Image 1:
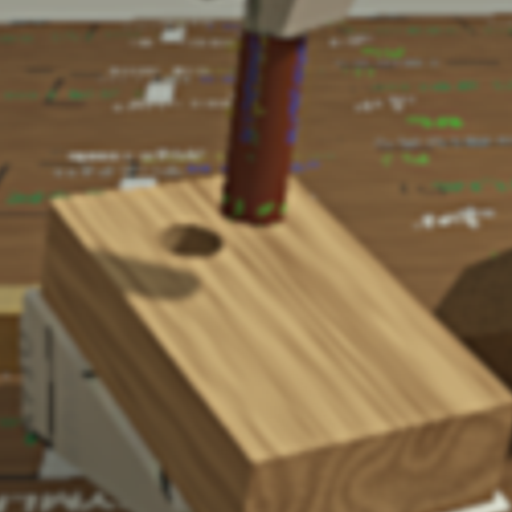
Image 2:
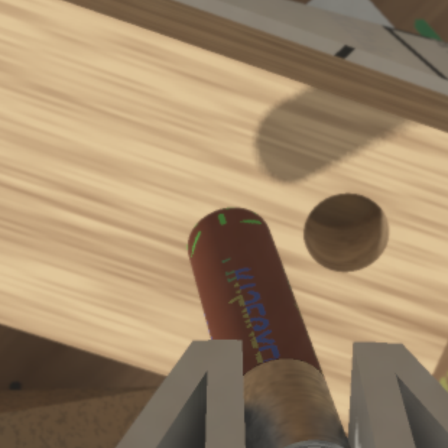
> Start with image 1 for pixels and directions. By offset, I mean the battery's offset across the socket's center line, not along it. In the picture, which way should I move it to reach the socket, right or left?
left
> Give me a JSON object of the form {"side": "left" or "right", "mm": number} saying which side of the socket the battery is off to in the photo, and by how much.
{"side": "right", "mm": 9}
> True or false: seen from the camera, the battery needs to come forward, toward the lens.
False
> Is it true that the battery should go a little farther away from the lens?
Yes
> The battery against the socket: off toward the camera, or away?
toward the camera
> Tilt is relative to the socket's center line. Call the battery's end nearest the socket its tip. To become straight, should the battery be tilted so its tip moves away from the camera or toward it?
It should be tilted so its tip moves away from the camera.
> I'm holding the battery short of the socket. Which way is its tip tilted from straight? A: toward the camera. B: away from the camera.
A
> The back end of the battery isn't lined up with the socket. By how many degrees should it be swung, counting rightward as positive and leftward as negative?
+2°
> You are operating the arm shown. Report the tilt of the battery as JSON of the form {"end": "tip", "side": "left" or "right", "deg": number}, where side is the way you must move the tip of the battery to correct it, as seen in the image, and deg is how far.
{"end": "tip", "side": "left", "deg": 2}
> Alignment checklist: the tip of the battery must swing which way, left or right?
left
